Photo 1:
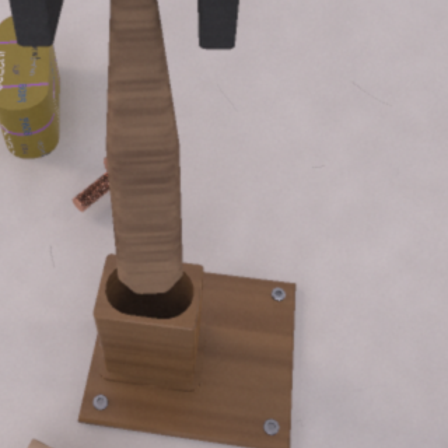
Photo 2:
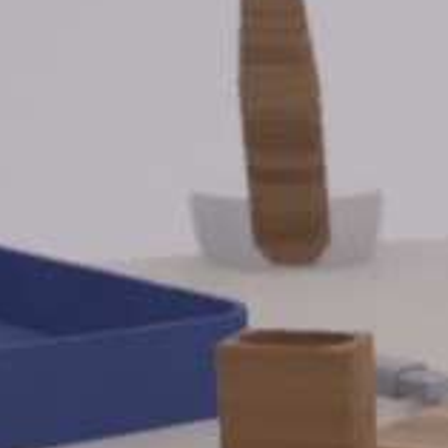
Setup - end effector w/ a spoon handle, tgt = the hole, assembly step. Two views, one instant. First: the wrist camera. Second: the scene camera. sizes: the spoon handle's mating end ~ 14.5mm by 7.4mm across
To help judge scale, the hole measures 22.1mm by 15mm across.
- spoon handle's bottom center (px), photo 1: (151, 286)
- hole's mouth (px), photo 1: (149, 289)
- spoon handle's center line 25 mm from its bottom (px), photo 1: (145, 193)
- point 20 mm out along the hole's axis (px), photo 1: (146, 247)
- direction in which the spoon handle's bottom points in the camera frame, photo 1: [0.03, 0.85, 0.53]
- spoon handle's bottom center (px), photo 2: (293, 260)
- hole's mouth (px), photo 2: (295, 338)
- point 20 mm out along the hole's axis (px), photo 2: (291, 231)
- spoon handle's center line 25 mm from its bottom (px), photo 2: (283, 140)
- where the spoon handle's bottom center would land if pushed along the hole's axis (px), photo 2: (296, 331)
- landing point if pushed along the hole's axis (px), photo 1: (153, 313)
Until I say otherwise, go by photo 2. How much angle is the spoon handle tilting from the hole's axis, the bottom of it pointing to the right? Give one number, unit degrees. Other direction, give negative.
+2
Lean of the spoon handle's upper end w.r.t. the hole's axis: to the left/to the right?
left
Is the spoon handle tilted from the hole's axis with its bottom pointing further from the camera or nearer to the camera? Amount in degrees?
further, 21 deg
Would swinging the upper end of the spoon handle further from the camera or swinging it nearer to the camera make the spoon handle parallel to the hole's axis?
further
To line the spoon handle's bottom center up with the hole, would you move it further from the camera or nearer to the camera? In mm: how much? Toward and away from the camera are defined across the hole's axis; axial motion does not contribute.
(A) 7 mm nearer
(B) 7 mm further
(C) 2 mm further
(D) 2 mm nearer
A
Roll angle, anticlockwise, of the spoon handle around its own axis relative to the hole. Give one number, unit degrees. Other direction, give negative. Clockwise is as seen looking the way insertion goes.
+11
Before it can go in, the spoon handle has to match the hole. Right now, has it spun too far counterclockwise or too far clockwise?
counterclockwise
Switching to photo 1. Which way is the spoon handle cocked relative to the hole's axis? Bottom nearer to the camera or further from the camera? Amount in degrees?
nearer, 21 deg
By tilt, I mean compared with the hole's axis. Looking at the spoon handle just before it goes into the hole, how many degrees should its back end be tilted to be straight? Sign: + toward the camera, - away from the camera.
+21°
